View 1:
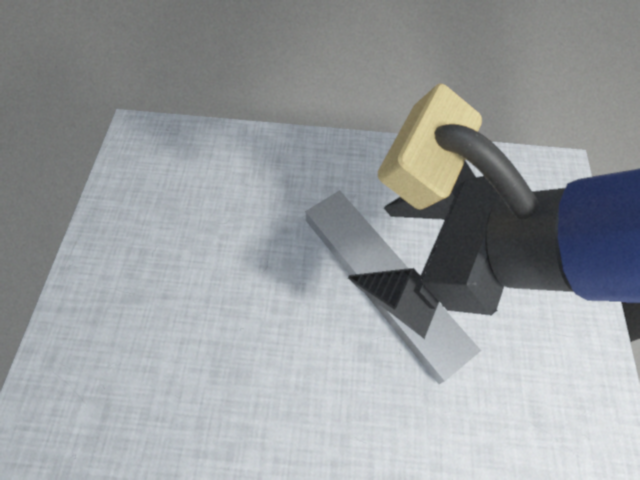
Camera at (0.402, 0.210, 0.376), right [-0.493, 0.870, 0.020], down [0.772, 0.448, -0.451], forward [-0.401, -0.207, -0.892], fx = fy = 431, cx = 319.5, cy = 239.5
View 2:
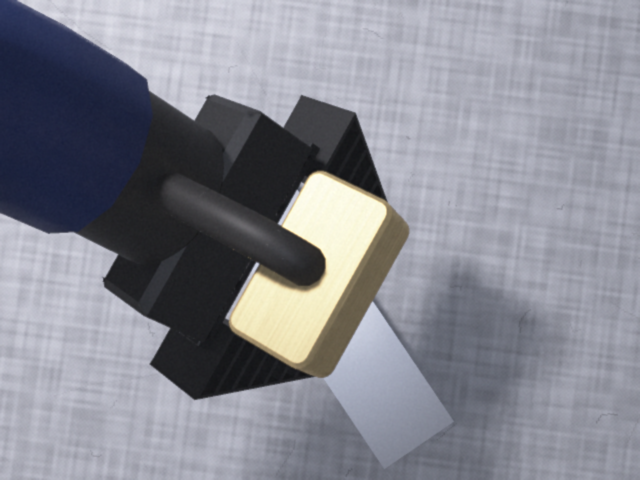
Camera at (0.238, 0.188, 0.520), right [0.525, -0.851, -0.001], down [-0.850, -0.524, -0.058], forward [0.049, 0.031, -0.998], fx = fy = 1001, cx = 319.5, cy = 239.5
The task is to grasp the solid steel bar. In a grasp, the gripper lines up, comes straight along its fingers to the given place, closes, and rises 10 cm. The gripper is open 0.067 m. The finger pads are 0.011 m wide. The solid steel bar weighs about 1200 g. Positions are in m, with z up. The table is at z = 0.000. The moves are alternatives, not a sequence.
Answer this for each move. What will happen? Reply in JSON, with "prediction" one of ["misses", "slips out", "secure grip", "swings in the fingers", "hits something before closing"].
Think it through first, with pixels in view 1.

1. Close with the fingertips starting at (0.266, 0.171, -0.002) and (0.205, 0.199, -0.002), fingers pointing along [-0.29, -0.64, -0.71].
Open fingertips: (348, 292) and (402, 254)
Their height above the table: -0.002 m
Way in: a finger hits the table at (355, 299).
Answer: {"prediction": "hits something before closing"}

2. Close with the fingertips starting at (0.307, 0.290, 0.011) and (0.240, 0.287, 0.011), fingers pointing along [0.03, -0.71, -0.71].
Open fingertips: (455, 397) and (480, 324)
Their height above the table: 0.011 m
Way in: clear.
The fingers overlap it by 0.009 m from their tips.
They meet a corner or a slope.
That's too steep for friction to hold.
Answer: {"prediction": "slips out"}

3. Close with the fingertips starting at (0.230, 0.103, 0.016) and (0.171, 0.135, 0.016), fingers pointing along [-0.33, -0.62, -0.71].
Open fingertips: (303, 221) and (361, 190)
Their height above the table: 0.016 m
Way in: clear.
The fingers overlap it by 0.009 m from their tips.
Width at the pads: 0.042 m
Once gripped, the pads press on it head-on.
Weight: about 1200 g
Center of mass: (385, 279)
That's more twist than the pads can resist.
Answer: {"prediction": "swings in the fingers"}

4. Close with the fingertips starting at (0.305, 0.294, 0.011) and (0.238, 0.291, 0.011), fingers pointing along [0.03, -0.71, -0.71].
Open fingertips: (461, 398) and (485, 325)
Their height above the table: 0.011 m
Way in: clear.
The fingers overlap it by 0.005 m from their tips.
They meet a corner or a slope.
That's too steep for friction to hold.
Answer: {"prediction": "slips out"}

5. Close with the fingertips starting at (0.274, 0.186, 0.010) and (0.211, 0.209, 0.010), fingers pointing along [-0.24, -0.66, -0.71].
Open fingertips: (359, 302) and (411, 258)
Their height above the table: 0.010 m
Way in: clear.
The fingers overlap it by 0.017 m from their tips.
Width at the pads: 0.043 m
Once gripped, the pads press on it about 5° from head-on.
Weight: about 1200 g
Center of mass: (385, 279)
The pads can hold that.
Answer: {"prediction": "secure grip"}

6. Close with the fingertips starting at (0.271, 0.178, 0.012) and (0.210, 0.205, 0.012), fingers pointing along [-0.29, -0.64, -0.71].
Open fingertips: (352, 294) and (409, 254)
Their height above the table: 0.012 m
Way in: clear.
The fingers overlap it by 0.015 m from their tips.
Width at the pads: 0.041 m
Once gripped, the pads press on it head-on.
Weight: about 1200 g
Center of mass: (385, 279)
The pads can hold that.
Answer: {"prediction": "secure grip"}

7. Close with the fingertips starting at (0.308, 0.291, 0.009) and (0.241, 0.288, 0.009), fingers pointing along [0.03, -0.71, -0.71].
Open fingertips: (454, 399) and (479, 326)
Their height above the table: 0.009 m
Way in: clear.
The fingers overlap it by 0.010 m from their tips.
They meet a corner or a slope.
That's too steep for friction to hold.
Answer: {"prediction": "slips out"}

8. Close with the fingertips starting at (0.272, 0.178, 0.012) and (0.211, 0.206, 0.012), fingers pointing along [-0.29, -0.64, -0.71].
Open fingertips: (353, 295) and (409, 256)
Their height above the table: 0.012 m
Way in: clear.
The fingers overlap it by 0.015 m from their tips.
Width at the pads: 0.041 m
Once gripped, the pads press on it head-on.
Weight: about 1200 g
Center of mass: (385, 279)
The pads can hold that.
Answer: {"prediction": "secure grip"}
